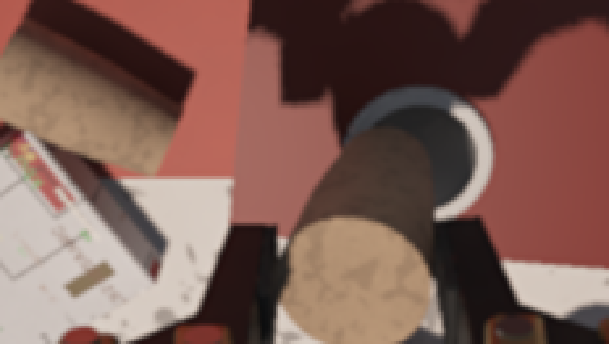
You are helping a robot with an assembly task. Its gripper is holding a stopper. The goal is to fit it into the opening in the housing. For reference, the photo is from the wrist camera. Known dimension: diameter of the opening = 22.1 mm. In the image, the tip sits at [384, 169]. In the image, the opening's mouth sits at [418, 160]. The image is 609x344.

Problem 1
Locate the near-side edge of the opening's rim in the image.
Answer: [411, 105]

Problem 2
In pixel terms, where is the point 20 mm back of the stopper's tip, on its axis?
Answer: [370, 221]

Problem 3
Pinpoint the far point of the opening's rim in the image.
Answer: [425, 212]

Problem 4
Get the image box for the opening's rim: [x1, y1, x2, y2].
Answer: [358, 104, 477, 213]

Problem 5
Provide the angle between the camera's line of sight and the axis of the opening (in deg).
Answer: 25 degrees

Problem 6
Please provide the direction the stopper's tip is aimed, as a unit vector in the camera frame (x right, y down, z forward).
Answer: [0.16, -0.34, 0.93]

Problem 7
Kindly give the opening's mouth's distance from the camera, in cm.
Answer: 18.5 cm

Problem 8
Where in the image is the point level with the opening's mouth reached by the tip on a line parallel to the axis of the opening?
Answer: [384, 162]

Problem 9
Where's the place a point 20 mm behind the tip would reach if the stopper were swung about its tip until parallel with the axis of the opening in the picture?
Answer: [390, 221]

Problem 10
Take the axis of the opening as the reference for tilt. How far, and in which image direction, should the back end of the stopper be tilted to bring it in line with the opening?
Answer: 9° to the right

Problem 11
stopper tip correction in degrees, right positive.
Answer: -9

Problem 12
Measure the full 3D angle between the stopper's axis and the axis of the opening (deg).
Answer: 9 degrees
